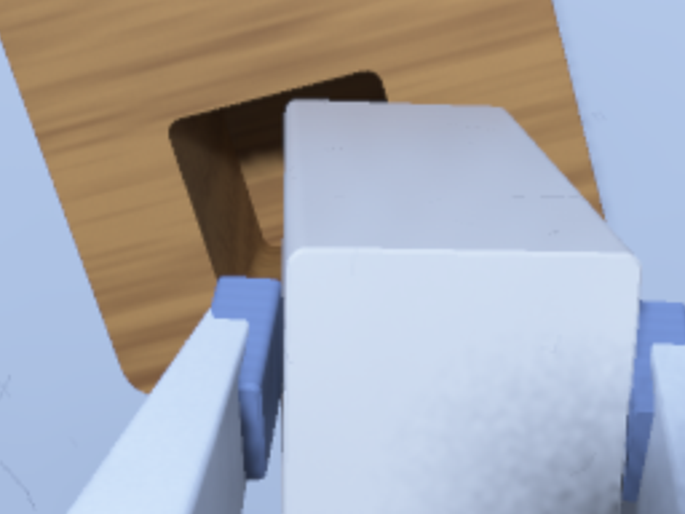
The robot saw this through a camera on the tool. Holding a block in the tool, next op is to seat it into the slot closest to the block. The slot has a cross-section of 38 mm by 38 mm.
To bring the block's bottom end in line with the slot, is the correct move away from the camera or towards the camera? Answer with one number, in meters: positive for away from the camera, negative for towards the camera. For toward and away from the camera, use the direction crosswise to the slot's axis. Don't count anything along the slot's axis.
0.006
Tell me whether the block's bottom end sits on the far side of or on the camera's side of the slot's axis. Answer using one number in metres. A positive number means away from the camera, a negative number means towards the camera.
-0.006
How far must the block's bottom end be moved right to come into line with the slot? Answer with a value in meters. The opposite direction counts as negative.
-0.015
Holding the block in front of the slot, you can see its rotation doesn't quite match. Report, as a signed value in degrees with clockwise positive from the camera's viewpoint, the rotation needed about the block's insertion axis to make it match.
-18 degrees
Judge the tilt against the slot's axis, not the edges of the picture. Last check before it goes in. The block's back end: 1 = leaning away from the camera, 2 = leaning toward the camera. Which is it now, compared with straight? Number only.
2
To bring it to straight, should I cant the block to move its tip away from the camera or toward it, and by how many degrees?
Tip toward the camera, 5°
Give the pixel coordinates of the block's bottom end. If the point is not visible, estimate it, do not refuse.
(394, 211)
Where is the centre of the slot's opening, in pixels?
(302, 199)
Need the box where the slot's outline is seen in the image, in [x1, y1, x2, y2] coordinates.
[163, 66, 437, 324]
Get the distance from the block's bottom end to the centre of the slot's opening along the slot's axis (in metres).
0.010
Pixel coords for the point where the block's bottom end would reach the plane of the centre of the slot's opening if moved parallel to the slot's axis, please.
(397, 195)
